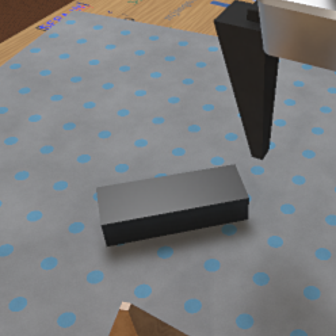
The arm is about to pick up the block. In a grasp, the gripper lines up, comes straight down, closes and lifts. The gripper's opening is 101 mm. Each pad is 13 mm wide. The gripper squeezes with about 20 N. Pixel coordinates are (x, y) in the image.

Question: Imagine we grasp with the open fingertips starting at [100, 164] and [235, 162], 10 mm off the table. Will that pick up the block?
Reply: No.
